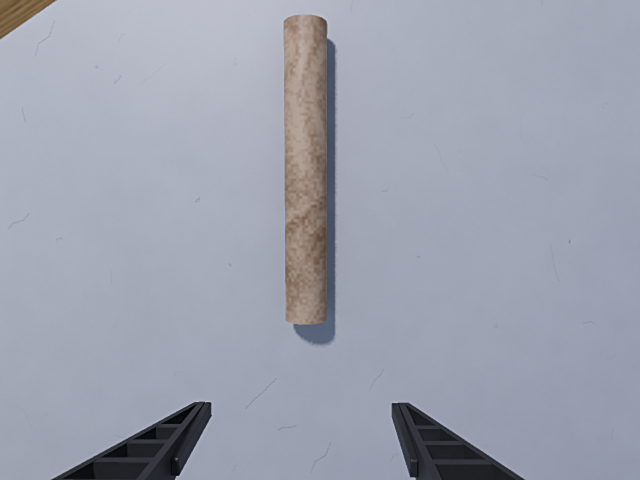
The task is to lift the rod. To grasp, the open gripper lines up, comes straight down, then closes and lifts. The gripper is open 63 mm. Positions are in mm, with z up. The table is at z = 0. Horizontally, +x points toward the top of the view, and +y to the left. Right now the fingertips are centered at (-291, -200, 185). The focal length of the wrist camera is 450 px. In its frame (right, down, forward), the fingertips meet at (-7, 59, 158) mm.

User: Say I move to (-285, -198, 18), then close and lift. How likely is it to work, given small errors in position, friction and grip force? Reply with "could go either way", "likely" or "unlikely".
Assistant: could go either way

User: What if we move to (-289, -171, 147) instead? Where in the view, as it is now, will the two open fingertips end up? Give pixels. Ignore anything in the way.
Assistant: (167, 365) and (311, 365)

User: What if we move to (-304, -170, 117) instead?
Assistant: (187, 373) and (311, 374)

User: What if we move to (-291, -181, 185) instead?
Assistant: (159, 408) and (337, 409)

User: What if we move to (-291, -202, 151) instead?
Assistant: (236, 373) and (384, 373)
